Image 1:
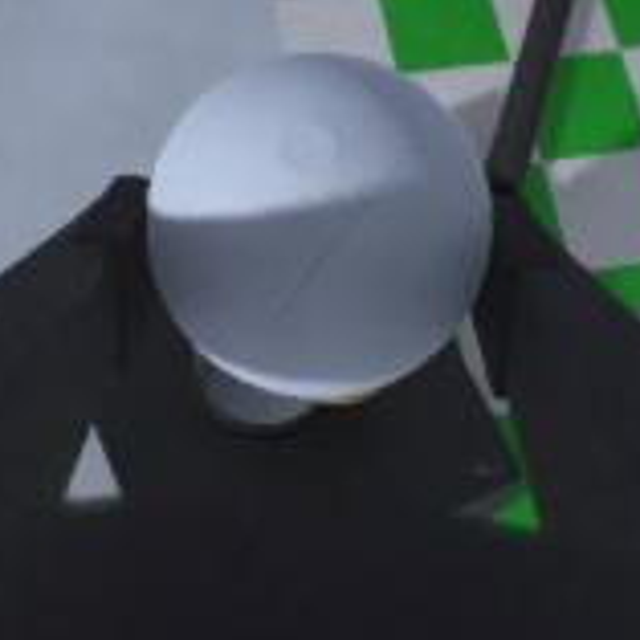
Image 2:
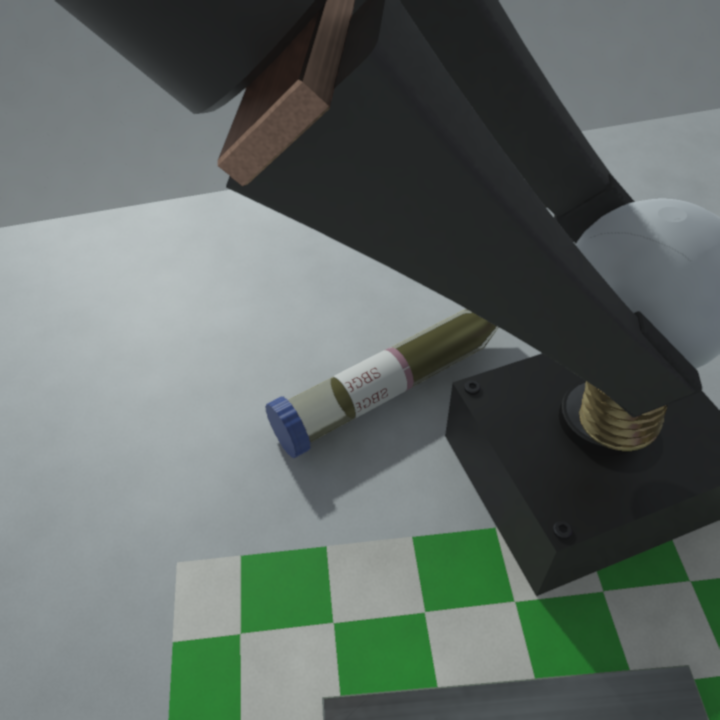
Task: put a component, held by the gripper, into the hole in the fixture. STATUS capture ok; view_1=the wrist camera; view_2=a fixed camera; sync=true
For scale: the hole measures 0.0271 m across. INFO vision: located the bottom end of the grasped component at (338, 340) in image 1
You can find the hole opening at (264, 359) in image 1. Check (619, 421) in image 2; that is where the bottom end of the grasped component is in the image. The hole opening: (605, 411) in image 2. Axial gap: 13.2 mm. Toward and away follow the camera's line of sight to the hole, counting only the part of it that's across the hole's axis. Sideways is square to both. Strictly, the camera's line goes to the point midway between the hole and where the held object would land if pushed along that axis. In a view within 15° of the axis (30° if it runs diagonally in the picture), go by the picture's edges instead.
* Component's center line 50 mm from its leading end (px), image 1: (321, 240)
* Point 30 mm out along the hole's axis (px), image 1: (261, 298)
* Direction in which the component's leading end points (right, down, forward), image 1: [0.11, 0.41, 0.90]
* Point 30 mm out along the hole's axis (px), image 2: (628, 356)
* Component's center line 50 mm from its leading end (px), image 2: (648, 306)
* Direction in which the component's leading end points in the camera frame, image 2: [0.09, 0.71, 0.70]
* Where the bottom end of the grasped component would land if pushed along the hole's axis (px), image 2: (608, 444)
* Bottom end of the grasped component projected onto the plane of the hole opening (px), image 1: (335, 365)
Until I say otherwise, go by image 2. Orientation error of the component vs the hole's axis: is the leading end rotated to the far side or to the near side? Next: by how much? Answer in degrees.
Near side, 3°
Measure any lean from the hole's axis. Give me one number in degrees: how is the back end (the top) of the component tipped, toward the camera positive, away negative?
-3°
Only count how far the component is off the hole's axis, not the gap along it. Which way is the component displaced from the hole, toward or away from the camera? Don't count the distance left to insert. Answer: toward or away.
toward
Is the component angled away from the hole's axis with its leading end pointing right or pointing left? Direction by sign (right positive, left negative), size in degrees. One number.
+6
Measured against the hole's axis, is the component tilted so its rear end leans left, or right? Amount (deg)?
Left, 6°
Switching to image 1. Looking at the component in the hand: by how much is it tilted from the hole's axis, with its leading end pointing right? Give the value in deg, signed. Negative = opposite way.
+5
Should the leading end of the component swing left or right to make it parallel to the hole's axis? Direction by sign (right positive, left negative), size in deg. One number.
-5
